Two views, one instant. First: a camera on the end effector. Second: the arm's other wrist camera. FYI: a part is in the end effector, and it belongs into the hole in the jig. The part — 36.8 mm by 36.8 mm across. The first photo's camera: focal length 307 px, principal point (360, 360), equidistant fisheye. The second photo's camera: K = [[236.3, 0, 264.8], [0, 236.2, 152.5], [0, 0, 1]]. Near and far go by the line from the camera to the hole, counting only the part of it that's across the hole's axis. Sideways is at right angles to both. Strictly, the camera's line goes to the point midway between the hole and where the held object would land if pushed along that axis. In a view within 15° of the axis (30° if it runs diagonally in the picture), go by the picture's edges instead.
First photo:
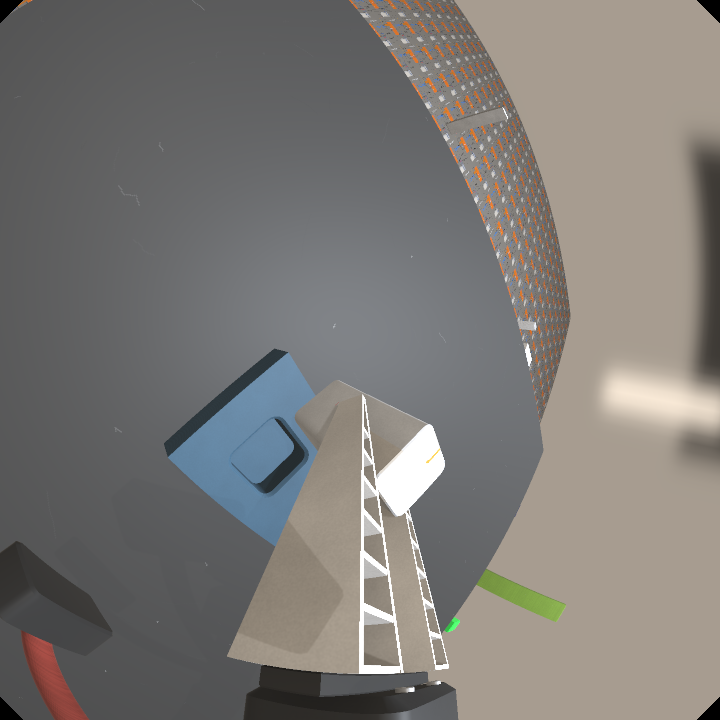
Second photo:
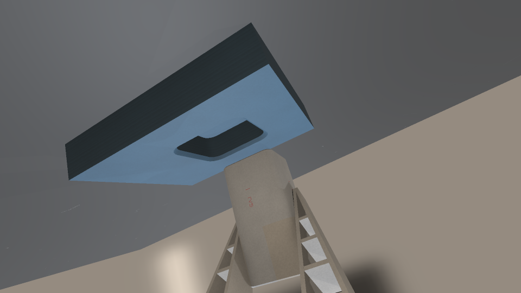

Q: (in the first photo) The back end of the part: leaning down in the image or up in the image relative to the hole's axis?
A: down

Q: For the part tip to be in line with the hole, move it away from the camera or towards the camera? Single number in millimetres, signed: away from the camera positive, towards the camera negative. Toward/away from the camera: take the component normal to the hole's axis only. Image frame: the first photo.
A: -13.5

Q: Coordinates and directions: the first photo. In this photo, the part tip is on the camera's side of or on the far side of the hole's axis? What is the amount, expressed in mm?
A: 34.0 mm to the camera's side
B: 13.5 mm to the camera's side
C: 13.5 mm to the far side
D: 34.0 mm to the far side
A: C

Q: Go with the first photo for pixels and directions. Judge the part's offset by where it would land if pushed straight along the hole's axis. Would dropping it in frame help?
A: Yes
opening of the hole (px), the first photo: (271, 459)
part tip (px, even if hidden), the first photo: (328, 416)
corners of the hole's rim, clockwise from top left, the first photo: (227, 460), (277, 415), (309, 456), (266, 498)
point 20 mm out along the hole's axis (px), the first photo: (287, 473)
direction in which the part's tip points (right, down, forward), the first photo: [-0.59, -0.22, 0.78]
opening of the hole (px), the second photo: (224, 142)
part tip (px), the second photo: (256, 163)
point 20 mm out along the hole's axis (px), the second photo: (235, 176)
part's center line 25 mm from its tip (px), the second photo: (265, 197)
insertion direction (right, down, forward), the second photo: [-0.33, -0.90, 0.28]
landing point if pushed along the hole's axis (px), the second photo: (253, 155)
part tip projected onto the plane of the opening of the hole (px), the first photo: (322, 413)

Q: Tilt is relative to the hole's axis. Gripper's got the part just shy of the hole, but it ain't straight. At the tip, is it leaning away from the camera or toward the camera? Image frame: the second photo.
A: Away

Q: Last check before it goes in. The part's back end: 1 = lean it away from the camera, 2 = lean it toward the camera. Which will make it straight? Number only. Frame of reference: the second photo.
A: 1
